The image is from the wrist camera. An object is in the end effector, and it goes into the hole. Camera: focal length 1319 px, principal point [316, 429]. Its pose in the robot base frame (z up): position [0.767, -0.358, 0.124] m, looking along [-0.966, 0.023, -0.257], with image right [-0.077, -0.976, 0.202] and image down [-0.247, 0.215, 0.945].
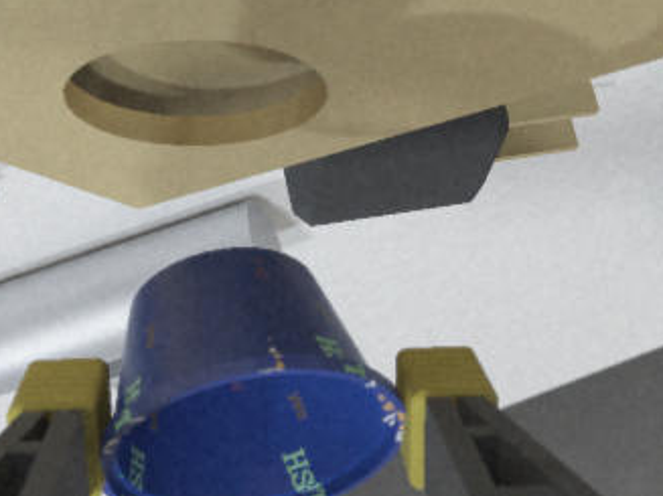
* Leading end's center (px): [224, 306]
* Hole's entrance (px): [196, 98]
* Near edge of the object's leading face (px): [217, 249]
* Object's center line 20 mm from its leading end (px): [252, 443]
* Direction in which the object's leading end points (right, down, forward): [-0.20, -0.86, 0.47]
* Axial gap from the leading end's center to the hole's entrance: 27.6 mm
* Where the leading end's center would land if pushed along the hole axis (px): [217, 98]

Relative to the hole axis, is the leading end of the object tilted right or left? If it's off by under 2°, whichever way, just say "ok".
Left

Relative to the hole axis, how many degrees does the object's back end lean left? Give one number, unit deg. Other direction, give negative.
-8

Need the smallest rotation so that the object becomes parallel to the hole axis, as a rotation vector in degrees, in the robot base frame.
[-11, -19, 2]

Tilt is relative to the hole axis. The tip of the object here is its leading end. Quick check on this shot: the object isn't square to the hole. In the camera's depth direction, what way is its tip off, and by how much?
Away from the camera, 21°

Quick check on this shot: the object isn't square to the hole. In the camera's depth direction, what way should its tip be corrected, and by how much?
Toward the camera, 21°

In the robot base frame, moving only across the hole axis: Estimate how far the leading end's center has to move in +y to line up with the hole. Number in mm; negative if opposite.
2.6

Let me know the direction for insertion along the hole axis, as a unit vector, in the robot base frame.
[0.10, -0.17, -0.98]
